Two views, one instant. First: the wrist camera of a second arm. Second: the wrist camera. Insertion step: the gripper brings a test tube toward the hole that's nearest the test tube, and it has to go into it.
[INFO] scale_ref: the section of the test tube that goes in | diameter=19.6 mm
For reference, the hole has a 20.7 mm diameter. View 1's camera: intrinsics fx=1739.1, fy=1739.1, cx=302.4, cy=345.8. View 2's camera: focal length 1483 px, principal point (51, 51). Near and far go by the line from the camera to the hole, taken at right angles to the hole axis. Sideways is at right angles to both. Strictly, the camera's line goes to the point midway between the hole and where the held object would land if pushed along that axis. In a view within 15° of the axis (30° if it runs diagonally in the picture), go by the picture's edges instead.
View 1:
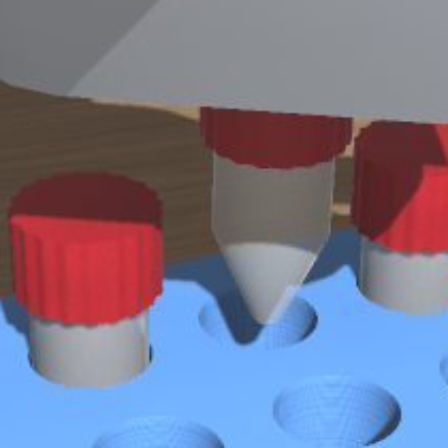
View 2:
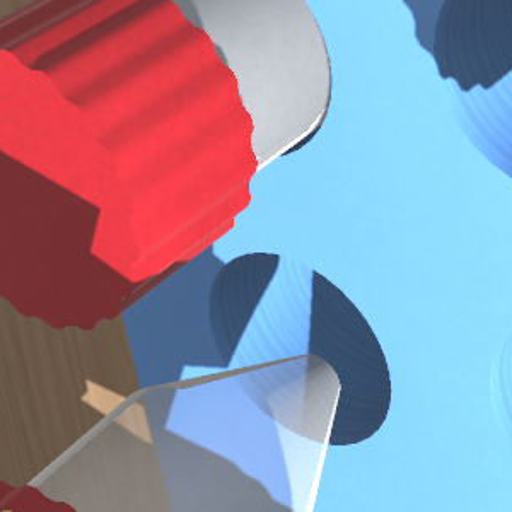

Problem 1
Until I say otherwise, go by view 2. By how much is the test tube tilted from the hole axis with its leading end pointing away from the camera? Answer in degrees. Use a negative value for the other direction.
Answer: 1.3
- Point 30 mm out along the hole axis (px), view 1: (262, 162)
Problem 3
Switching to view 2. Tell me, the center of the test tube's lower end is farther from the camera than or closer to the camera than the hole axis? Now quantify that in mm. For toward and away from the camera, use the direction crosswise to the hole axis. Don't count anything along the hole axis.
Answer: Closer, 2.8 mm
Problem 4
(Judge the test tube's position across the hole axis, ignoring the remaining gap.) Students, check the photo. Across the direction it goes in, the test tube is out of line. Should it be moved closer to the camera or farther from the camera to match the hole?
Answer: Farther
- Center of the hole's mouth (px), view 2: (295, 349)
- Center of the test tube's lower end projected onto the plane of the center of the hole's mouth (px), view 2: (333, 362)
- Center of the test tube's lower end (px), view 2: (317, 377)
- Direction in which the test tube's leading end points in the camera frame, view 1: [-0.05, 0.83, 0.56]
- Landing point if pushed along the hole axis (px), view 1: (266, 329)
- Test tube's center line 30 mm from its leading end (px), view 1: (274, 161)
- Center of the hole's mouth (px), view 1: (258, 317)
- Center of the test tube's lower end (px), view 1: (266, 316)
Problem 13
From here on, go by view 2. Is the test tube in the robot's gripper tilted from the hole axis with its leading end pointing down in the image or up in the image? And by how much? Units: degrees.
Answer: Up, 1.2°
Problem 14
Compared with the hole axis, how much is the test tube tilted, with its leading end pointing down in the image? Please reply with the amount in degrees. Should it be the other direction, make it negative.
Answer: -1.2
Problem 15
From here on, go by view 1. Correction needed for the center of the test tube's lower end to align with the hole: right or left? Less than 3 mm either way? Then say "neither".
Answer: neither
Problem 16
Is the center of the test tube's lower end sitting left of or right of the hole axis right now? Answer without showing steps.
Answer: Right
